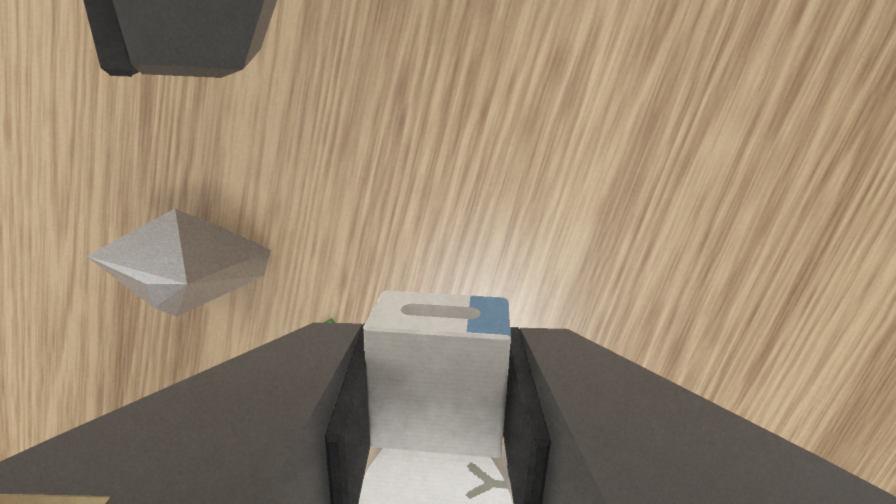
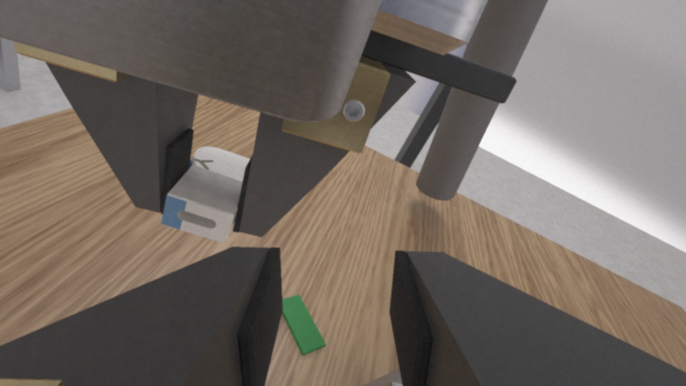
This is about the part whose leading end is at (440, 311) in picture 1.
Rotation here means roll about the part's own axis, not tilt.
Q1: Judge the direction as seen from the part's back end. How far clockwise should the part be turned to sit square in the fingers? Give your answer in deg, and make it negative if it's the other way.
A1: 5

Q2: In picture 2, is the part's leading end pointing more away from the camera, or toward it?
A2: Toward
